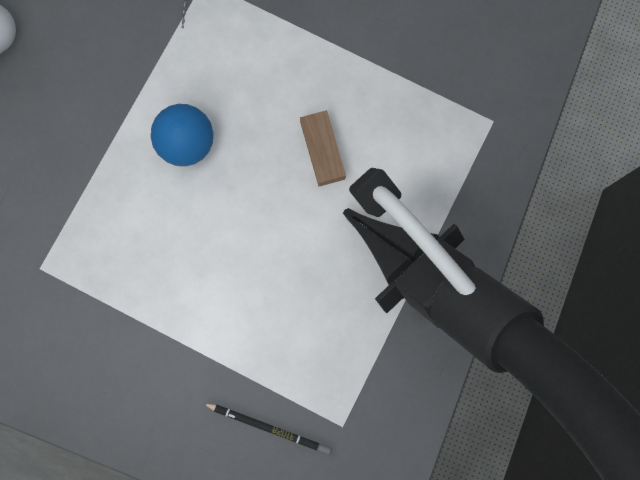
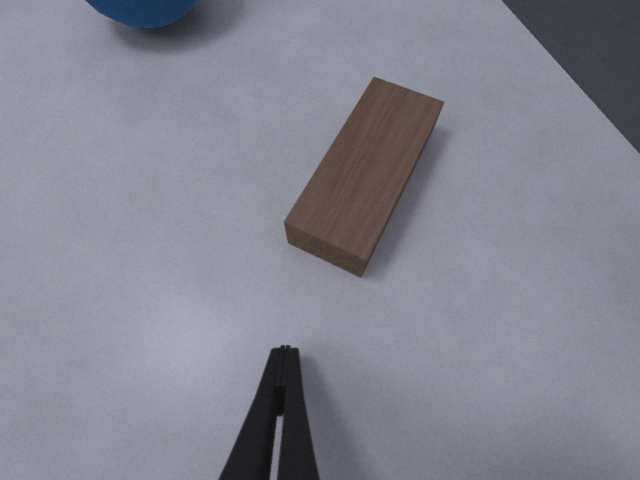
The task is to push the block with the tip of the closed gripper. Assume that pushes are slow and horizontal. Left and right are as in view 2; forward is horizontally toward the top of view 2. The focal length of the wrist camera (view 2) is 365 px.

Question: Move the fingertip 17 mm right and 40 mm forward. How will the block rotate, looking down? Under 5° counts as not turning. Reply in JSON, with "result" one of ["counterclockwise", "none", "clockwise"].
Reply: {"result": "none"}

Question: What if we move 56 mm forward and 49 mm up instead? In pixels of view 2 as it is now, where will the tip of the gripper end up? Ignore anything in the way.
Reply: [277, 86]
